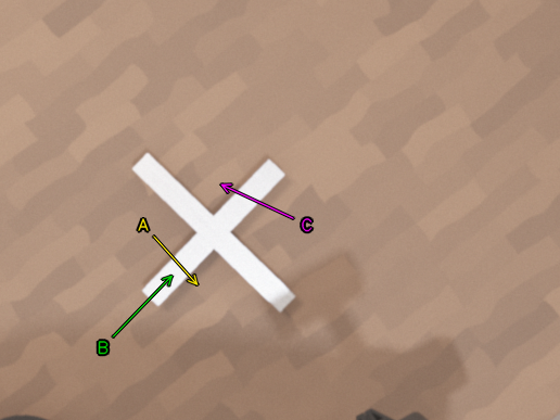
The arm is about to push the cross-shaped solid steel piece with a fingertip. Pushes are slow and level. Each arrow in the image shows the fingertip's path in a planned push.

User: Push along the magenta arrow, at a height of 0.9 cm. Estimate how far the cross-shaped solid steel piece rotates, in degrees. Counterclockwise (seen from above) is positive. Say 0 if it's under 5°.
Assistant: 26
